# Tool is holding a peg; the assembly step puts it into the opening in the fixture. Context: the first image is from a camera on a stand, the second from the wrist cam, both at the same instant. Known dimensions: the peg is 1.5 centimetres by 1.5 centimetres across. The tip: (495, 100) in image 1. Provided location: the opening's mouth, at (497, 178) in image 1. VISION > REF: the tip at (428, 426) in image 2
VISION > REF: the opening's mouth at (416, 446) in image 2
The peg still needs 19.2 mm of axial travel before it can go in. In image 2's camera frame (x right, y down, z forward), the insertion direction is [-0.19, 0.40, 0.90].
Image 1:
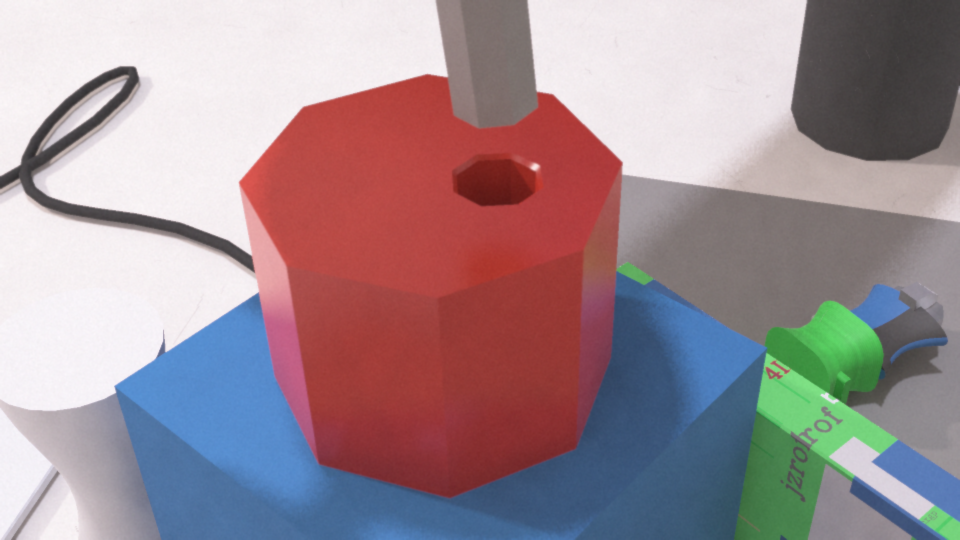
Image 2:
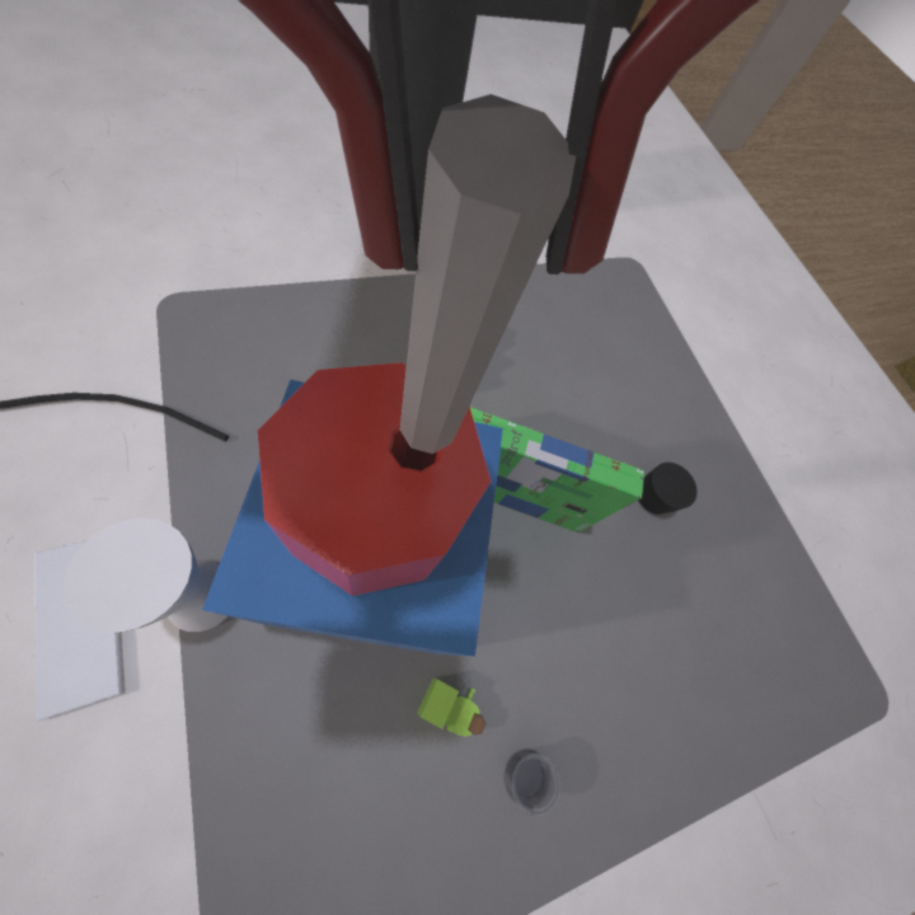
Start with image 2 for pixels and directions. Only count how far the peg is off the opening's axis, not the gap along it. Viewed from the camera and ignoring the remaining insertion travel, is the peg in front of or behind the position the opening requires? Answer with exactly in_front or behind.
in_front

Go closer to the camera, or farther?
Farther.

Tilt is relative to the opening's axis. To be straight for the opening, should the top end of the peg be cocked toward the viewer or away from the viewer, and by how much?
Away from the viewer, 7°

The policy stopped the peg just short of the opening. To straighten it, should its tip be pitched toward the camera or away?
Its tip should be pitched toward the camera.

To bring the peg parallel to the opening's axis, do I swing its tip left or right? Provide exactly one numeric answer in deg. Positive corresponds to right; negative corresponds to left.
0

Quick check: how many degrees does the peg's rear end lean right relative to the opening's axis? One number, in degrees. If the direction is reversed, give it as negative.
0
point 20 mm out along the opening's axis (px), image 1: (495, 88)
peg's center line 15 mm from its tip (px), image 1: (486, 29)
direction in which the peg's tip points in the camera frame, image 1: [0.11, 0.71, 0.70]
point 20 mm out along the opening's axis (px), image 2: (423, 416)
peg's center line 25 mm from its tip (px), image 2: (439, 388)
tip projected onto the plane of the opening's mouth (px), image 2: (420, 453)
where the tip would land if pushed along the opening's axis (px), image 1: (497, 187)
